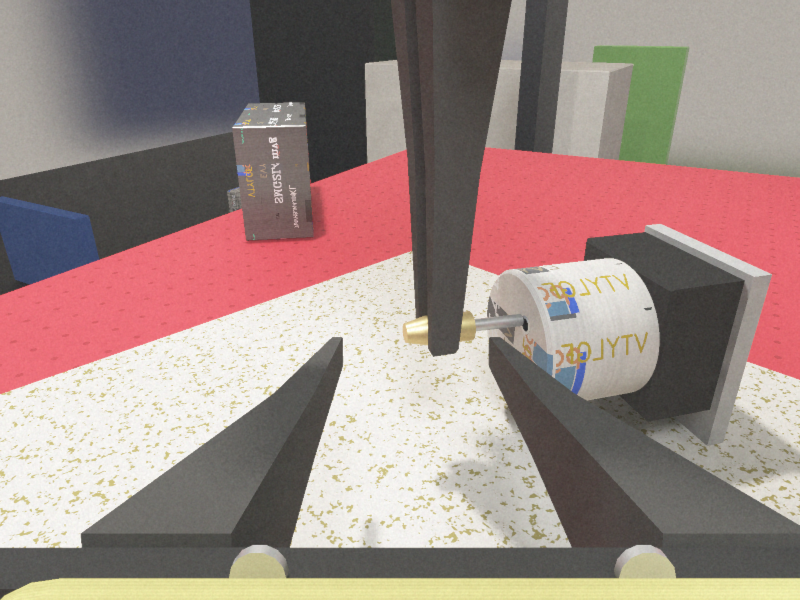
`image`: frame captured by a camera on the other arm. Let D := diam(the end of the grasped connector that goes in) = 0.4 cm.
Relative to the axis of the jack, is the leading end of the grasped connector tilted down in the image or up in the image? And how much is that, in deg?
down, 1 degree

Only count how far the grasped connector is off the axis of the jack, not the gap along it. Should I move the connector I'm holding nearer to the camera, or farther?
I should move it nearer.

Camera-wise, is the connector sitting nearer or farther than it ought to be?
farther

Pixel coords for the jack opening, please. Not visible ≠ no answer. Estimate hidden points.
(525, 324)

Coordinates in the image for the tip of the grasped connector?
(522, 319)

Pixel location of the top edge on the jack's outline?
(524, 318)

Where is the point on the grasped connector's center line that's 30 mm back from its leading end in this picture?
(434, 329)

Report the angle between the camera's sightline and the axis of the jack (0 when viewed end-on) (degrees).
64 degrees

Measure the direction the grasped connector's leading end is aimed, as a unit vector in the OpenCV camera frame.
[0.97, -0.10, 0.23]

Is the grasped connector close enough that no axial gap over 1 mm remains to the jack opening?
yes

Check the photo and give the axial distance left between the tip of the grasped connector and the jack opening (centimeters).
0.0 cm

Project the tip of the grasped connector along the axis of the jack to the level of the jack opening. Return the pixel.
(522, 319)

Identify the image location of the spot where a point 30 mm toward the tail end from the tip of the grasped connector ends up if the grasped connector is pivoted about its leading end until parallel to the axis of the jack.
(435, 331)
